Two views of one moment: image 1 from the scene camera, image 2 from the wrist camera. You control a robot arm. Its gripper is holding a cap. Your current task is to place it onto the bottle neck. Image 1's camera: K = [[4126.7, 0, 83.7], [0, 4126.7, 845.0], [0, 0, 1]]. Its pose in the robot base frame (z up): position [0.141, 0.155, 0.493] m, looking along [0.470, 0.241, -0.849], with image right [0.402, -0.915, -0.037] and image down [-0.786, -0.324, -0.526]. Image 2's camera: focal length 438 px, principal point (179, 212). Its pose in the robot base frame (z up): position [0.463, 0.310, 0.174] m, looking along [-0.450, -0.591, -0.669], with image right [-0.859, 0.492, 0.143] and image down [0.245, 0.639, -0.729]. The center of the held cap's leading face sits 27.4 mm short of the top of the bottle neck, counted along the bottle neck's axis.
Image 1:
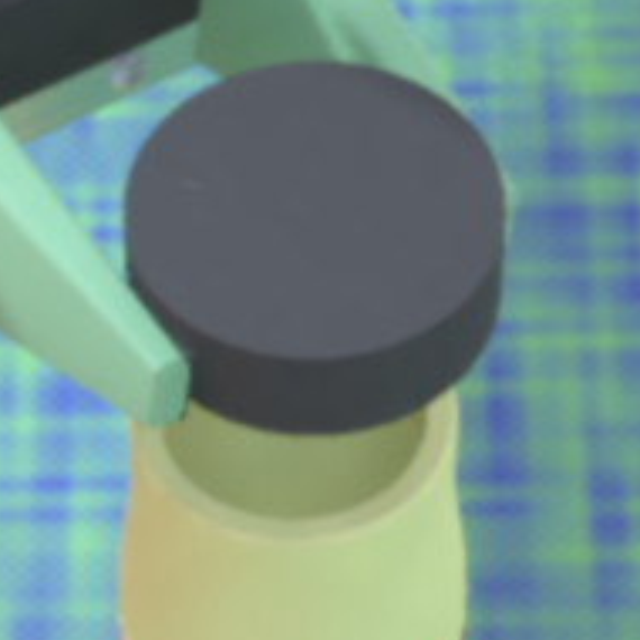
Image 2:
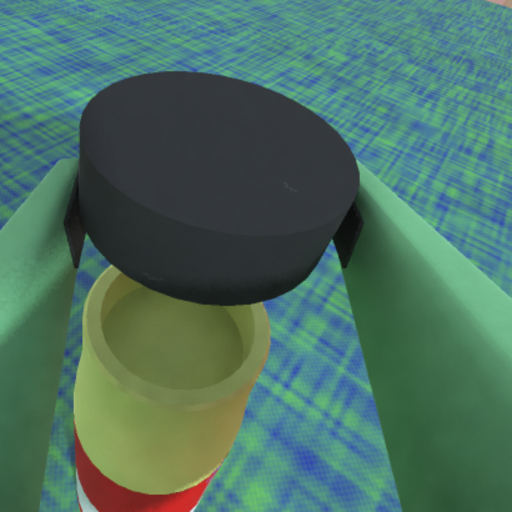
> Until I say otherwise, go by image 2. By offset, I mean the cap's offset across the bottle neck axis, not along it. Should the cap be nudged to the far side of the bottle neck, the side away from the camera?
No

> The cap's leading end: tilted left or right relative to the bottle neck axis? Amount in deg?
Left, 1.0°
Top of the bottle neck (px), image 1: (292, 410)
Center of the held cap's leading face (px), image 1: (313, 287)
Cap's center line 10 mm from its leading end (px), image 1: (313, 231)
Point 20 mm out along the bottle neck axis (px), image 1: (293, 304)
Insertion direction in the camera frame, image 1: [0.04, 0.53, 0.85]
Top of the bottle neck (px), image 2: (179, 314)
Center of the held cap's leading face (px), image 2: (203, 205)
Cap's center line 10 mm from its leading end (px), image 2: (215, 159)
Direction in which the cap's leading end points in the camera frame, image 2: [-0.16, 0.73, 0.66]
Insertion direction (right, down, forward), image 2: [-0.14, 0.73, 0.67]
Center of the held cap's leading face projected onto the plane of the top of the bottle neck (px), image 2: (180, 298)
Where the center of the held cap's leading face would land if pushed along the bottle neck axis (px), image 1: (311, 433)

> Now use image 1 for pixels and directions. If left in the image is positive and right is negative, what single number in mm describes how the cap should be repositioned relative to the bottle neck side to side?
+2.3 mm

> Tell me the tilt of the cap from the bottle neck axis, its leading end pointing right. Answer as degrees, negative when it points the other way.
+0.7

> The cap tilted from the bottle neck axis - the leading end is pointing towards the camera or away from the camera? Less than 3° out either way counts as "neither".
neither
